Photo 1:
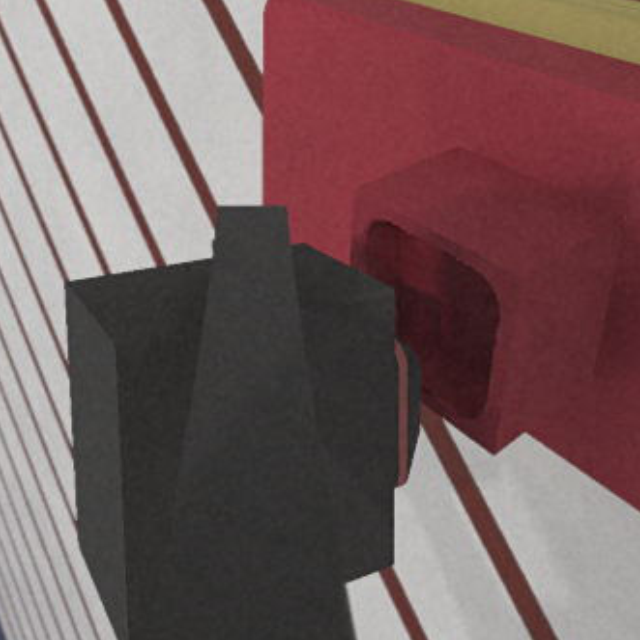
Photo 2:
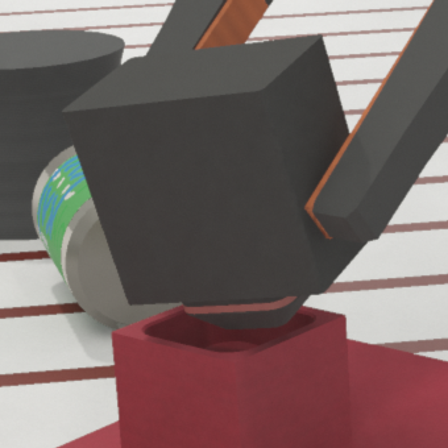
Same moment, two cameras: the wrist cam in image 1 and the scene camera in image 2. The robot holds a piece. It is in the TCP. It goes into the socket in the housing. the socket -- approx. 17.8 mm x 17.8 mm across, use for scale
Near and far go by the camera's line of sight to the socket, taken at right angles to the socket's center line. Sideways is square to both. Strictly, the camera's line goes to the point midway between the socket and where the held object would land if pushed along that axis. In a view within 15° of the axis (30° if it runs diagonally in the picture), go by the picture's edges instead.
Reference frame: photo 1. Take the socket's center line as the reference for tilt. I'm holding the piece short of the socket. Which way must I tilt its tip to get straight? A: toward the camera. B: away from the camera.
B

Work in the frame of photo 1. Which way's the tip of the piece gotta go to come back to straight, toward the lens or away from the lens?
Away

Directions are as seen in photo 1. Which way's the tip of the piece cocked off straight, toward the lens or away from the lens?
Toward

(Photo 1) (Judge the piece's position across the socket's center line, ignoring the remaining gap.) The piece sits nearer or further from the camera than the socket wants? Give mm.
Further, 5.9 mm.

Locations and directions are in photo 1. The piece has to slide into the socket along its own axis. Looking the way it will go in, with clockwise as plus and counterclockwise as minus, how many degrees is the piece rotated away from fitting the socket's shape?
-14°

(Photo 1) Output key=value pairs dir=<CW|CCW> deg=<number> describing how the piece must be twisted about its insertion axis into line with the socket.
dir=CW deg=14

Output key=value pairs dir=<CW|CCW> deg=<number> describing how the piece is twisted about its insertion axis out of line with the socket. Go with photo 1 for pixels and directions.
dir=CCW deg=14

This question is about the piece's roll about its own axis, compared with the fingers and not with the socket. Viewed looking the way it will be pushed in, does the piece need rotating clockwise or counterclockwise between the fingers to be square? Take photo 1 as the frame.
clockwise

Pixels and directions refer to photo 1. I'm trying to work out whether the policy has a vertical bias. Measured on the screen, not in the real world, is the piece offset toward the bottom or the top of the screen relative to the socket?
Bottom

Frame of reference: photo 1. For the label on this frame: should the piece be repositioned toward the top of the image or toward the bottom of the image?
Top

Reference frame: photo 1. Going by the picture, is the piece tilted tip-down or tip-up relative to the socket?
tip-down
